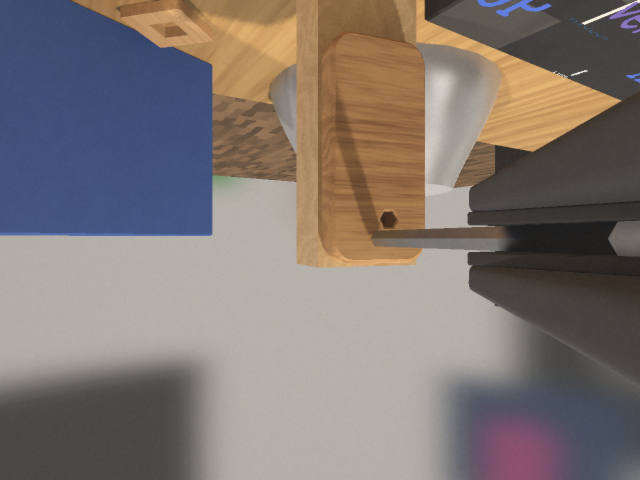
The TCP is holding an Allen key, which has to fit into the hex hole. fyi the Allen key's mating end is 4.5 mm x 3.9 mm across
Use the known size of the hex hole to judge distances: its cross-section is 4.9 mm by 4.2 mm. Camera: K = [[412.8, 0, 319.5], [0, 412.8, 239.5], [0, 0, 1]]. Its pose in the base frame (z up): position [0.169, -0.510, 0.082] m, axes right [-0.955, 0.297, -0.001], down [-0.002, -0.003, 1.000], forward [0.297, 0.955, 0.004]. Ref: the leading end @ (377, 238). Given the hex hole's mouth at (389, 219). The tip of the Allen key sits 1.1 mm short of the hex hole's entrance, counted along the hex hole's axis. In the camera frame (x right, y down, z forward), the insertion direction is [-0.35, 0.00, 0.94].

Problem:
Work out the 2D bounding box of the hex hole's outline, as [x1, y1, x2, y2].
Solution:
[381, 210, 396, 227]

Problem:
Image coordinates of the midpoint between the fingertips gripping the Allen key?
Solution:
(499, 238)

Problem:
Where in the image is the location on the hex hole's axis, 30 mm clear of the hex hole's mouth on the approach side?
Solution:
(470, 212)

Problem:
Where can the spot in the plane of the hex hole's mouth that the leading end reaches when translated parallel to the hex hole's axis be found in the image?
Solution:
(375, 238)

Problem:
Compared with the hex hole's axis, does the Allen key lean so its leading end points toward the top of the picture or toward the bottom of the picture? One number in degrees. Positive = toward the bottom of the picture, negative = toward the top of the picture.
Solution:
0

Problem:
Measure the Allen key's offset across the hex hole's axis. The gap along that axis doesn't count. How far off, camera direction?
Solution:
4.0 mm too close to the camera.

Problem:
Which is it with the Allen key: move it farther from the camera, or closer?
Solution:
Move it farther from the camera, 4.0 mm.

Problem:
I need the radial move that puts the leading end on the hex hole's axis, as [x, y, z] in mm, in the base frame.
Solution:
[-3.0, 2.3, -5.0]

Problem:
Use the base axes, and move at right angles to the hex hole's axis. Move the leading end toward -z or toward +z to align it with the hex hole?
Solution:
-z

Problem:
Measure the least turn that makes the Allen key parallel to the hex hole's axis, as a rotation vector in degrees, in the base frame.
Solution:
[0, 0, 0]

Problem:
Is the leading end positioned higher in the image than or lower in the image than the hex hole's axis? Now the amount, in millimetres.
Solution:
4.8 mm lower
